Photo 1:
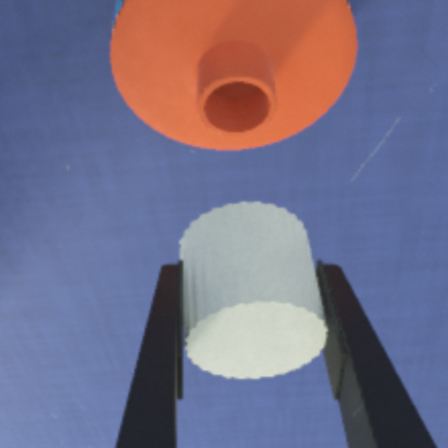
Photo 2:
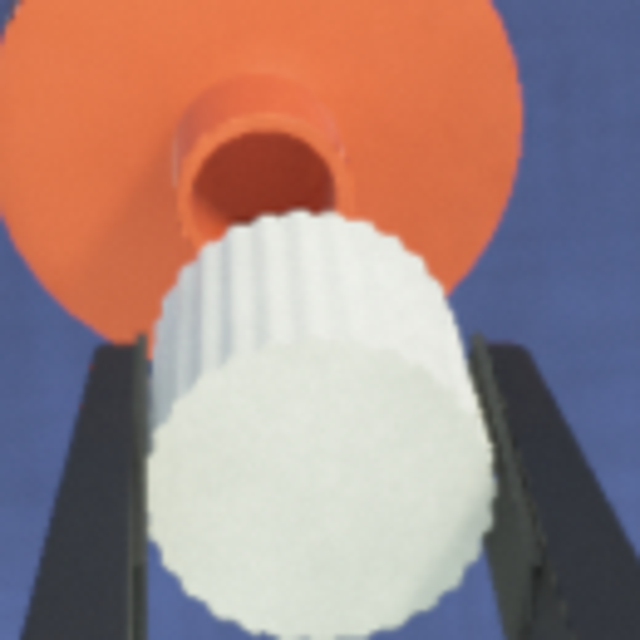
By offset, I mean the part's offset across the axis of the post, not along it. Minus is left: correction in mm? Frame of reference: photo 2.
-1 mm
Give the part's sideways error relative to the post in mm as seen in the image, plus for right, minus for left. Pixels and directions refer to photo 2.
+1 mm
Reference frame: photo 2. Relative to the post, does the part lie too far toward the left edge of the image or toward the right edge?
It lies too far toward the right edge.
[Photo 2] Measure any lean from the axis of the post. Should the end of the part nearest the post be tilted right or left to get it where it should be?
left
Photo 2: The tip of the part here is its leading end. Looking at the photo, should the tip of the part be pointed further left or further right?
It should be pointed further left.
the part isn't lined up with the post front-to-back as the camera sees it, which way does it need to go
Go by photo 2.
back, away from the camera
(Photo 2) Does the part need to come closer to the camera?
No.
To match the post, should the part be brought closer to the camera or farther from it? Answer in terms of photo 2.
Farther
